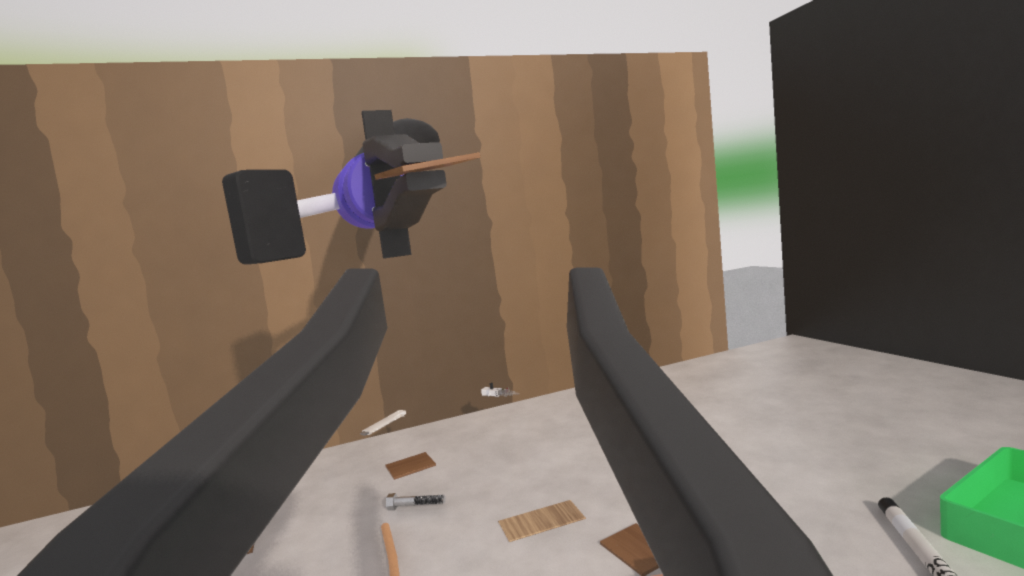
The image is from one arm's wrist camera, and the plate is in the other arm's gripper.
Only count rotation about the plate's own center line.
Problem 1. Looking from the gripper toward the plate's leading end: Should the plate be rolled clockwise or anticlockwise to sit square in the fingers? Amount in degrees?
7 degrees anticlockwise
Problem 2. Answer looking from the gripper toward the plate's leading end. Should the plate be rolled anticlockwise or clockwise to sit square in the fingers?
anticlockwise
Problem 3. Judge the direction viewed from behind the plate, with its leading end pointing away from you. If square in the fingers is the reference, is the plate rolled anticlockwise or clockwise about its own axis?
clockwise
